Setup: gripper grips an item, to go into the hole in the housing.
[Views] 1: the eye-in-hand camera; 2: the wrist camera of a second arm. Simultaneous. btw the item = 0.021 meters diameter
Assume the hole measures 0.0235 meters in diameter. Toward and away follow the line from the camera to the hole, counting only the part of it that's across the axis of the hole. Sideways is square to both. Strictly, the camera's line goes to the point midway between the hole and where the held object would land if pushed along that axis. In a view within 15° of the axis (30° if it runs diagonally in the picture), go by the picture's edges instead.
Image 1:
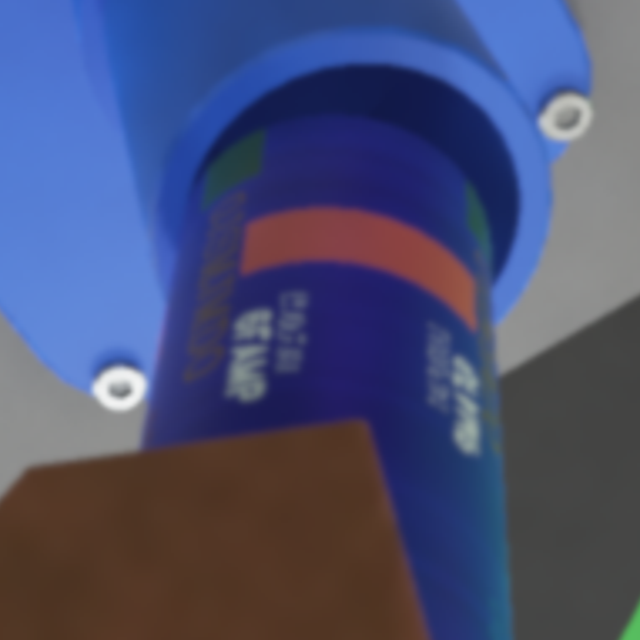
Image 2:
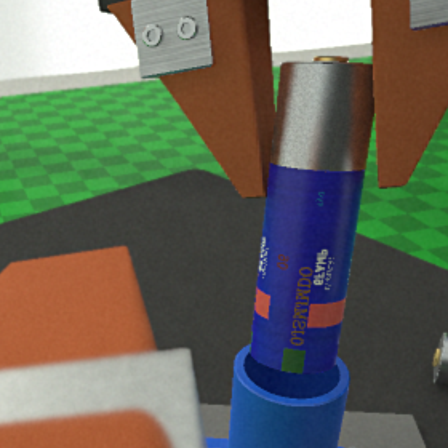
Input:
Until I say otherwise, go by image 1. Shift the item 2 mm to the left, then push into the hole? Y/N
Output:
No. That move goes the wrong way. Swing the item's back end 12.8° to the right, pivoting on its tip. Move the item 2 mm to the right. Then push it straight in.
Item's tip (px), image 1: (334, 251)
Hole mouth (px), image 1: (353, 224)
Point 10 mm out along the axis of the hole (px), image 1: (382, 293)
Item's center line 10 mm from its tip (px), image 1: (328, 334)
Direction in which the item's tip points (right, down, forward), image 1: [0.06, -0.62, 0.78]
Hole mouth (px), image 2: (291, 368)
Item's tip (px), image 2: (291, 356)
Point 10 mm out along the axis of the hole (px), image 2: (295, 335)
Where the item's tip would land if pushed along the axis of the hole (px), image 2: (291, 363)
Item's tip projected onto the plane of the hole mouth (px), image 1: (328, 236)
